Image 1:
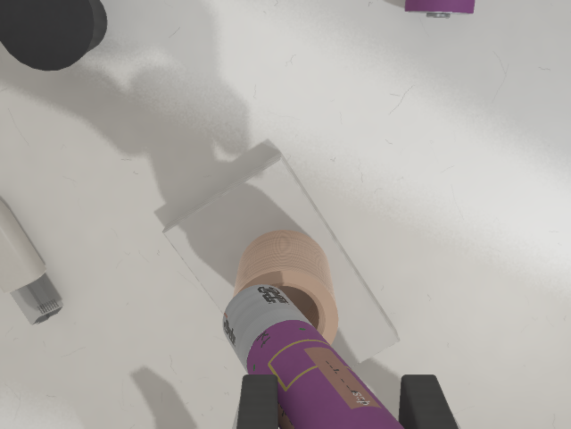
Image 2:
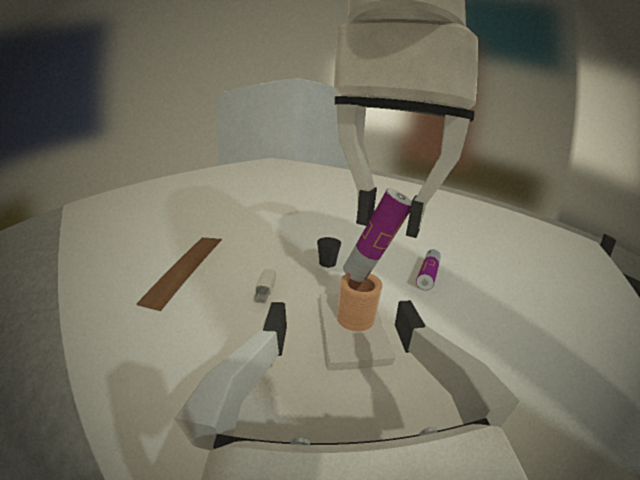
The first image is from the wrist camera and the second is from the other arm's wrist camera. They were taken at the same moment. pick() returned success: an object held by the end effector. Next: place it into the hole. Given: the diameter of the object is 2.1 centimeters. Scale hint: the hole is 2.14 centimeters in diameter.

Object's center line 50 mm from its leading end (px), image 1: [329, 417]

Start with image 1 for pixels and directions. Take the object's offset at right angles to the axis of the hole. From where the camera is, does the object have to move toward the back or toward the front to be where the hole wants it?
back
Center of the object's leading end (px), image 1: [257, 317]

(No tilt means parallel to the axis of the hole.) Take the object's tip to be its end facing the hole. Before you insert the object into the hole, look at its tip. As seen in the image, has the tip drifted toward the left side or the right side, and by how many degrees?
The left side, 20.8 degrees
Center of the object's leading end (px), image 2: [355, 272]
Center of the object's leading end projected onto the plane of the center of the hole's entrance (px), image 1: [257, 310]

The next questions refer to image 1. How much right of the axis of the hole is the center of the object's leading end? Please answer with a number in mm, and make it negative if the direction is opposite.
-8

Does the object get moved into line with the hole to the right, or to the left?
right
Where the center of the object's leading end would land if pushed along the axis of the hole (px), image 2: [354, 277]
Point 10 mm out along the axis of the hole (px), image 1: [283, 337]
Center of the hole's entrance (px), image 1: [283, 321]
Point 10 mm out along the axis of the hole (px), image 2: [363, 271]
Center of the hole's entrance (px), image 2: [361, 282]
